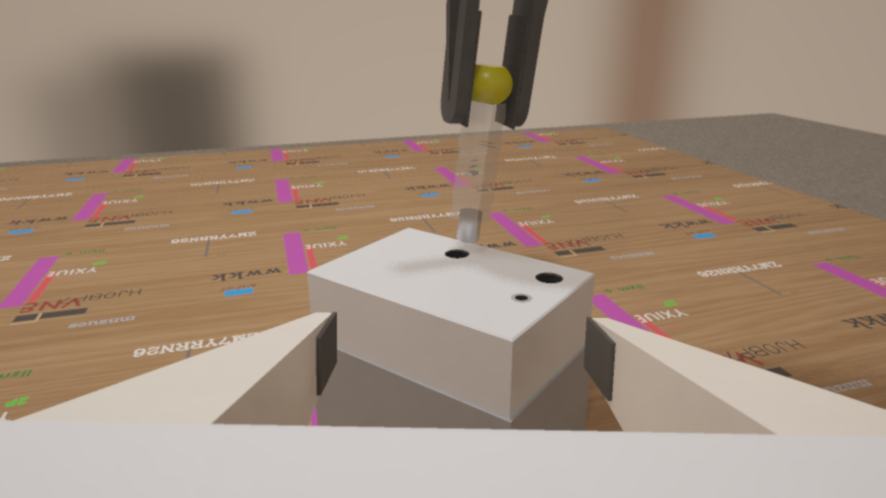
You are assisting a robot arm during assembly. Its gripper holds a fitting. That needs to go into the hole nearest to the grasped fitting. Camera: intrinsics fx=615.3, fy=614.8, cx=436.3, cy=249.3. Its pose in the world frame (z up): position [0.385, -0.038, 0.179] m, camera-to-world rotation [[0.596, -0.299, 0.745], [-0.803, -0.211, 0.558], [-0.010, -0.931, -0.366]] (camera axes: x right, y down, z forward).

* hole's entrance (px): [457, 253]
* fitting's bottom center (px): [467, 239]
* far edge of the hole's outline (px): [457, 249]
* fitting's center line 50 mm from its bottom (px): [484, 110]
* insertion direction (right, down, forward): [0.01, 0.93, 0.37]
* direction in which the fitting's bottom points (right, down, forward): [-0.10, 0.93, 0.36]
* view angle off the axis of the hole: 68.1 degrees
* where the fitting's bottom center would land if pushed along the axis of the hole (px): [467, 252]

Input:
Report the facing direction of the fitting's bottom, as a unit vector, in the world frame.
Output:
[-0.07, 0.08, -0.99]

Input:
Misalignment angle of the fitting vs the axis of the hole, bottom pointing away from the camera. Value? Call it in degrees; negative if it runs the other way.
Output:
-0.8

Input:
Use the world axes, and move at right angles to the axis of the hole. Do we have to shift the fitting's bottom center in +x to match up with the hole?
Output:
no

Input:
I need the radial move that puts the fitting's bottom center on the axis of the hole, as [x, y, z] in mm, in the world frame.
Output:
[-3.7, 2.5, 0.0]

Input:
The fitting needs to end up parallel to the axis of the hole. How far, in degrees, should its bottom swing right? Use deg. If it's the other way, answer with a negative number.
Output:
6.4

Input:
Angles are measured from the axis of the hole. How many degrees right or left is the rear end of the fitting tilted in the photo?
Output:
6.4° right.
